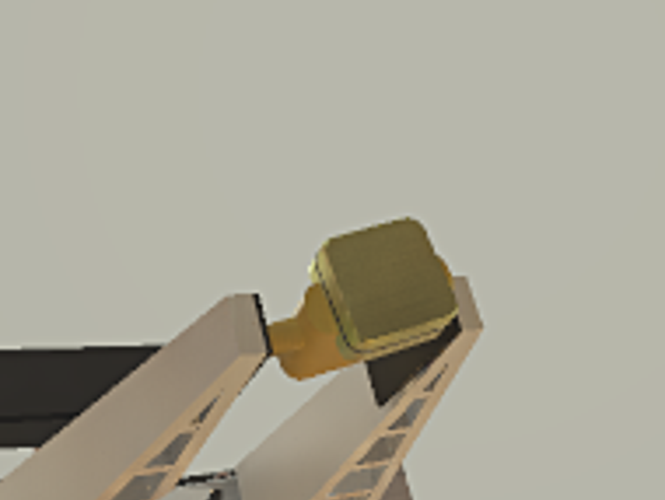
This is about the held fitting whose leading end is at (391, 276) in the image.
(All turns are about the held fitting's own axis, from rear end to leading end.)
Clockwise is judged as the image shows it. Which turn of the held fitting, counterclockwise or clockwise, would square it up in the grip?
clockwise
